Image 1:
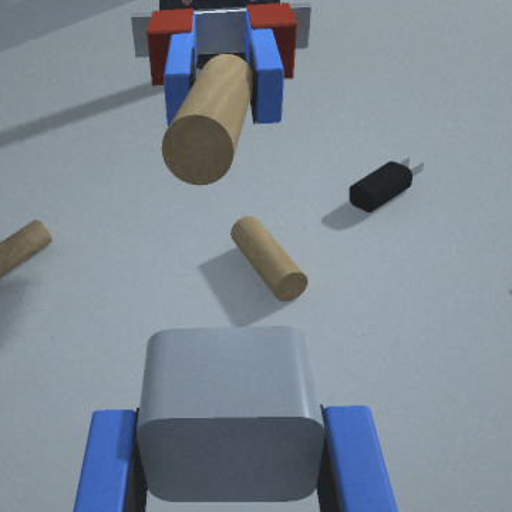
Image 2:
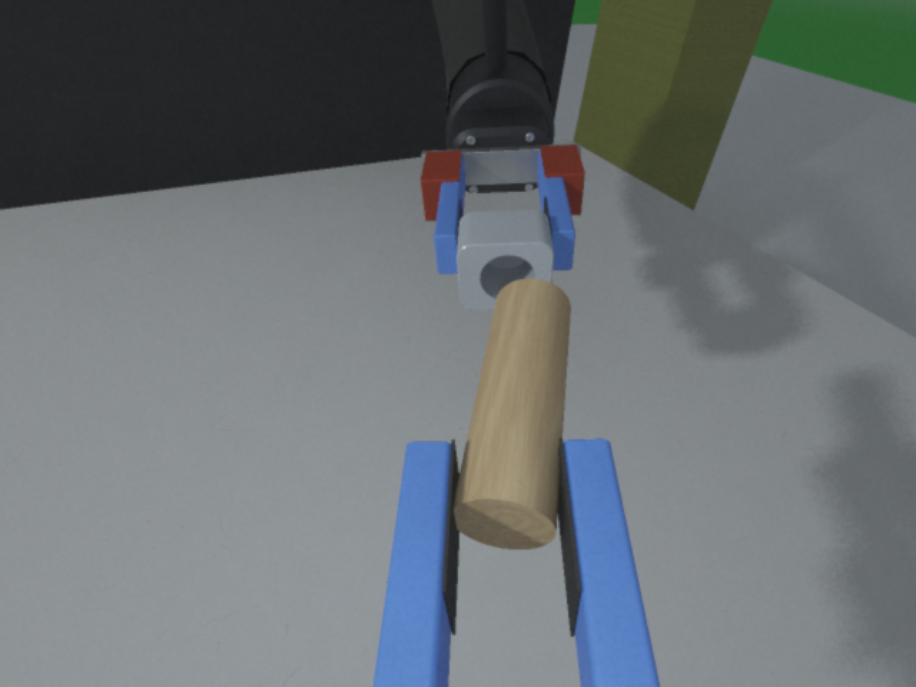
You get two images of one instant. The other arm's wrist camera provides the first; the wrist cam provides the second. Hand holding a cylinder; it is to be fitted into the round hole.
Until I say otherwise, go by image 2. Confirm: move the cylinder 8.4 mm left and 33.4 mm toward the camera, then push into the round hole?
No. That move goes the wrong way. Swing the cylinder's back end 9 deg right and 3 deg toward the camera, pivoting on its tip. Shift the cylinder 8.4 mm left and 33.4 mm away from the camera. Then slide it straight in.
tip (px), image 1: (197,151)
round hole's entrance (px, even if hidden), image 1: (223,373)
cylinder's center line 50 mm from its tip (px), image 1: (219,100)
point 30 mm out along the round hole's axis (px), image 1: (221,300)
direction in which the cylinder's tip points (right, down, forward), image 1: [-0.19, 0.62, -0.76]
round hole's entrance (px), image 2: (507,278)
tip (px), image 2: (532,307)
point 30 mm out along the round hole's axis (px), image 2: (509,322)
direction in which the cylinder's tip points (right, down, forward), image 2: [0.18, -0.71, 0.68]
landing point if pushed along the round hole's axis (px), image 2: (523,208)
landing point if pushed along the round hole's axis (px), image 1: (192,275)
